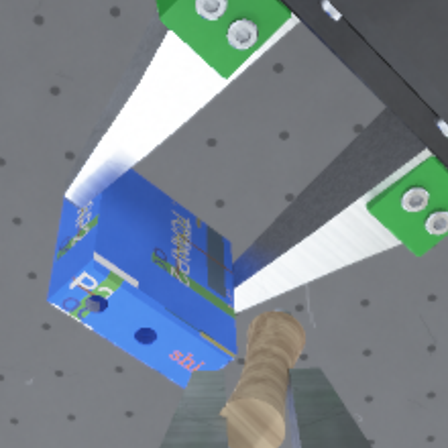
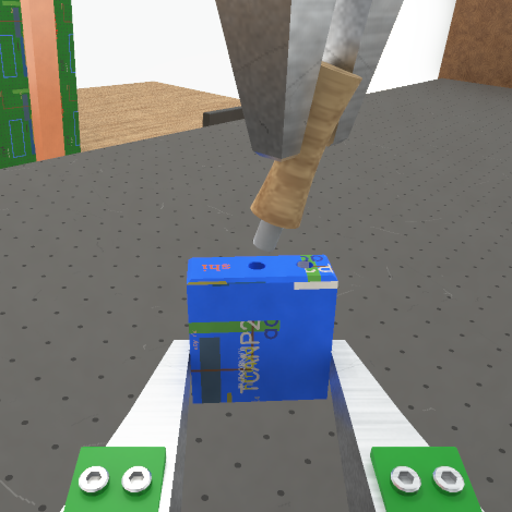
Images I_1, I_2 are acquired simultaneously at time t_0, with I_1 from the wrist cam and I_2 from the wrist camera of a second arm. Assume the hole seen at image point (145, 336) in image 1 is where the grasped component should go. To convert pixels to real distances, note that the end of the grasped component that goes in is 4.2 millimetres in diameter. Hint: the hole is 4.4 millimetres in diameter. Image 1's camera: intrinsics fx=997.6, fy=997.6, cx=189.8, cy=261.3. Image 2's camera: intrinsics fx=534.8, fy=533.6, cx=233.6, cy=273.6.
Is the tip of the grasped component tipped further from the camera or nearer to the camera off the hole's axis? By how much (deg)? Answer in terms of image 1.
further, 15 degrees
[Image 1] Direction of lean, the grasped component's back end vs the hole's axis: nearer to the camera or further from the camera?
nearer
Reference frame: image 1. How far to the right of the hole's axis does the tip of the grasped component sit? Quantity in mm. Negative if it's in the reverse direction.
24
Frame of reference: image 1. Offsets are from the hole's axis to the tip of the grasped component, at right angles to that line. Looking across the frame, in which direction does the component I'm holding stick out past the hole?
To the right.
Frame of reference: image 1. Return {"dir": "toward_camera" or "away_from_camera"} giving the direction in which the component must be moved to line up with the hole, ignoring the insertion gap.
{"dir": "away_from_camera"}
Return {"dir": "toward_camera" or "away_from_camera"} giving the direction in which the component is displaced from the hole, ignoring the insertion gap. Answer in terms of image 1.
{"dir": "toward_camera"}
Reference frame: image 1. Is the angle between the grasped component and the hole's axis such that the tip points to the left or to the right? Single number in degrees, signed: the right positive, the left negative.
12
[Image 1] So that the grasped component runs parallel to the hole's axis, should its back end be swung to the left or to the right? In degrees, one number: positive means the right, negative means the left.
12
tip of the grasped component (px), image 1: (281, 319)
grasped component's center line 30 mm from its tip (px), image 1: (253, 417)
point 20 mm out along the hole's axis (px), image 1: (142, 412)
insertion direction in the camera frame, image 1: [0.00, -0.63, 0.78]
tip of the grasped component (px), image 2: (263, 245)
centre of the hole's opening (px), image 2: (256, 265)
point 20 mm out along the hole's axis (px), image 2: (257, 190)
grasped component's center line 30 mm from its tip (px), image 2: (328, 83)
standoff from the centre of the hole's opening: 21 mm
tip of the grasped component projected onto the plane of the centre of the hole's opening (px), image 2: (261, 339)
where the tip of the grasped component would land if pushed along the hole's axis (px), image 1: (272, 242)
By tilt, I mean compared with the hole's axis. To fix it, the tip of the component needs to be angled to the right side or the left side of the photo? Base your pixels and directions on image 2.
It needs to be angled to the right side.
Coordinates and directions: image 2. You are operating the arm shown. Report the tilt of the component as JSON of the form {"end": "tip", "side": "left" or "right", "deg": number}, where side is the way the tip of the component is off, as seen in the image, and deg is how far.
{"end": "tip", "side": "left", "deg": 19}
